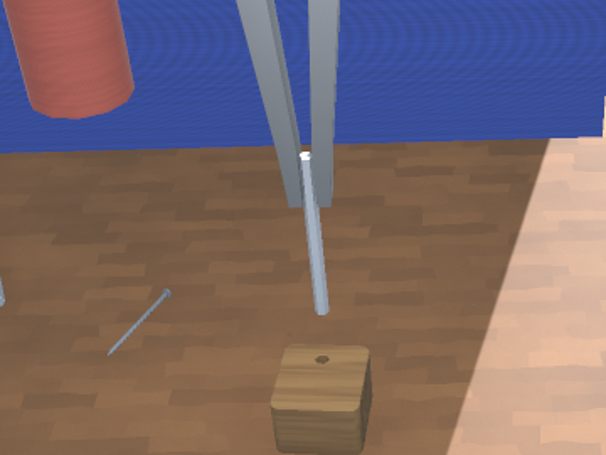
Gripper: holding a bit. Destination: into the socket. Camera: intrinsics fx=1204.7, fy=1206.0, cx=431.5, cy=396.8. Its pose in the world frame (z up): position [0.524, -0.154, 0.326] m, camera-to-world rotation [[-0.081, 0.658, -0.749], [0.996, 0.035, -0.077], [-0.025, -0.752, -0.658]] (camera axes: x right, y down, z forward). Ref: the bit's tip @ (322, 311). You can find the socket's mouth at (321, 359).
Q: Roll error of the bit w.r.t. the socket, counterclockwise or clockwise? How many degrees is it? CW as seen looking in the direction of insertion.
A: Hard to tell from this view: probably between 18° clockwise and 29° counterclockwise. I'd look again from closer, or from another side.
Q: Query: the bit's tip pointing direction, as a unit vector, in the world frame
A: [0.00, 0.00, -1.00]
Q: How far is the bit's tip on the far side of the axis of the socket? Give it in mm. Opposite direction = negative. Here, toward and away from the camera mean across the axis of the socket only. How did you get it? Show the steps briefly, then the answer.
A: Tip at (322, 311), socket at (321, 359)
Gap along the axis ≈ 20.9 mm
Pushed straight in, it lands at (326, 353)
Its miss has a component of 4.8 px away from the camera
Scale that way ≈ 1.58 px/mm
Offset = 4.8 / 1.58 = 3.0 mm
Answer: 3.0
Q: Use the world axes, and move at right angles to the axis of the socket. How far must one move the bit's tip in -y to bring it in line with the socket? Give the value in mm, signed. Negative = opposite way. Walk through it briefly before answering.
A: Move right ≈ -2.1 mm, along [-0.21, 0.98, 0.00]
Move away from the camera ≈ -3.1 mm, along [-0.98, -0.21, 0.00]
y: -2.1 × 0.98 + -3.1 × -0.21 = -1.4 mm
Answer: 1.4
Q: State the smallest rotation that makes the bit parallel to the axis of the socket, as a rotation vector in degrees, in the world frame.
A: [0, 0, 0]
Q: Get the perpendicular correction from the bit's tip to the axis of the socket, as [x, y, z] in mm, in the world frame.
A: [3.4, -1.4, 0.0]
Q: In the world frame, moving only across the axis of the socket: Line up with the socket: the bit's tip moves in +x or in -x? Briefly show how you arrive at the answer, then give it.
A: Move right ≈ -2.1 mm, along [-0.21, 0.98, 0.00]
Move away from the camera ≈ -3.1 mm, along [-0.98, -0.21, 0.00]
x: -2.1 × -0.21 + -3.1 × -0.98 = 3.5 mm
Answer: +x
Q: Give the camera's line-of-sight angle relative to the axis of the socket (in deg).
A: 51°
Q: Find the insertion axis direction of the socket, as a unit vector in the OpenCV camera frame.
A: [0.02, 0.75, 0.66]
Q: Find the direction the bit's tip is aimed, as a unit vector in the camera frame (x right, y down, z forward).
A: [0.02, 0.75, 0.66]
